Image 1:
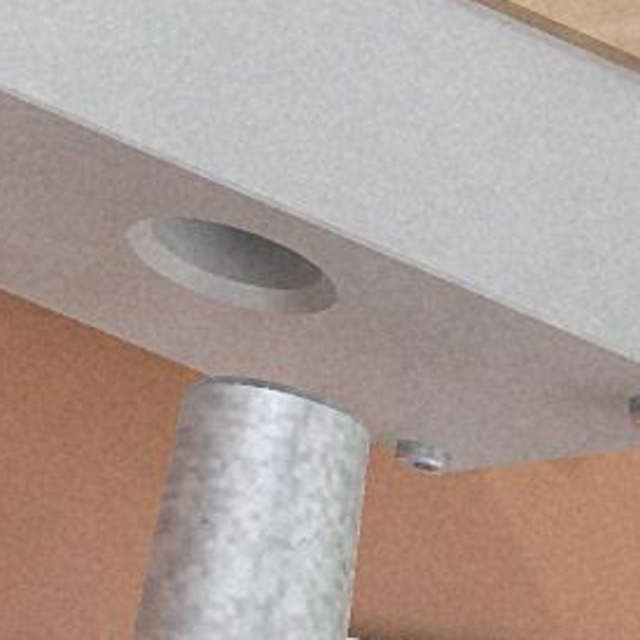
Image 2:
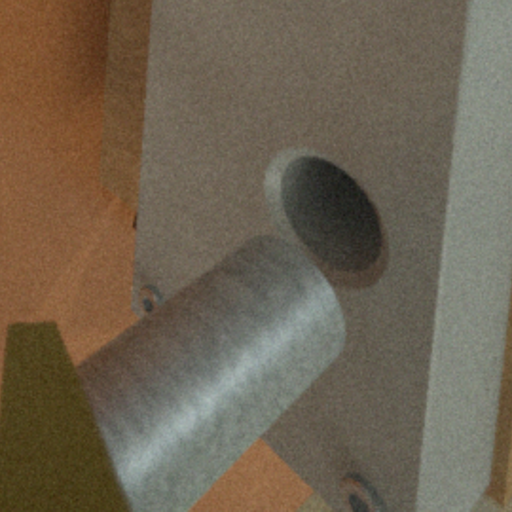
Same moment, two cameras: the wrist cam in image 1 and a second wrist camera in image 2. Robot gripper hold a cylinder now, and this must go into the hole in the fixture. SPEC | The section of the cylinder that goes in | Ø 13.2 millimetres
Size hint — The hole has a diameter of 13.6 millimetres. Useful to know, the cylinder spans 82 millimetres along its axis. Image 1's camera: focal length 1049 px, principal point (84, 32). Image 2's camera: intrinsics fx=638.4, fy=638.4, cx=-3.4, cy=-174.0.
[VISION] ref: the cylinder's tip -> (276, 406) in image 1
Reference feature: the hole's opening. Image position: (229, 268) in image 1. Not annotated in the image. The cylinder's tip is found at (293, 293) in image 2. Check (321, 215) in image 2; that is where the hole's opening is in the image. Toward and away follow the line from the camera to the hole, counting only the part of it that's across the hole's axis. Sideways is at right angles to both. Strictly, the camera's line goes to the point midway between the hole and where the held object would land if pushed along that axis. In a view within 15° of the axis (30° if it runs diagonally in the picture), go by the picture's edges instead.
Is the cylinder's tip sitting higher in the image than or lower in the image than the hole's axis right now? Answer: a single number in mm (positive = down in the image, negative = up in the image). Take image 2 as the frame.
5

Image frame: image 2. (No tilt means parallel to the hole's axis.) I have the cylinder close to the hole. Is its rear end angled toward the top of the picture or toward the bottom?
Bottom

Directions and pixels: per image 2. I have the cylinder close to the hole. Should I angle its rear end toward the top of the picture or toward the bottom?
Top
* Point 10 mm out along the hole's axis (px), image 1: (194, 395)
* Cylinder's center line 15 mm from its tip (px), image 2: (215, 359)
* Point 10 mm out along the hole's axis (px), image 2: (275, 242)
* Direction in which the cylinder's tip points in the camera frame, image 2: [0.82, -0.06, 0.57]
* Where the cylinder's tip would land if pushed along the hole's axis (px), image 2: (333, 265)
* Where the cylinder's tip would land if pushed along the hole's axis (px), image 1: (304, 288)
